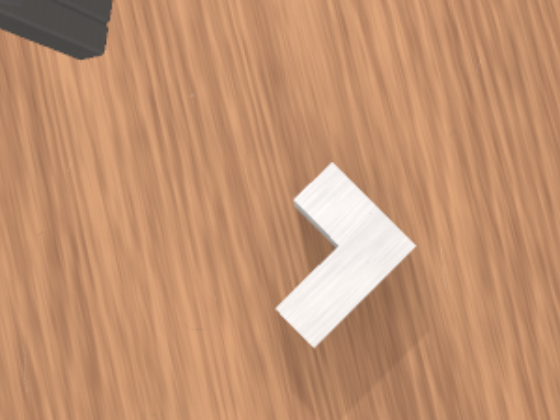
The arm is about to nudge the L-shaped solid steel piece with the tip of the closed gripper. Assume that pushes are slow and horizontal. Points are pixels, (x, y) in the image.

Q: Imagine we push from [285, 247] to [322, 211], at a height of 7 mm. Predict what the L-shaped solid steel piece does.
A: It slides, and turns clockwise by about 20° (seen from above).
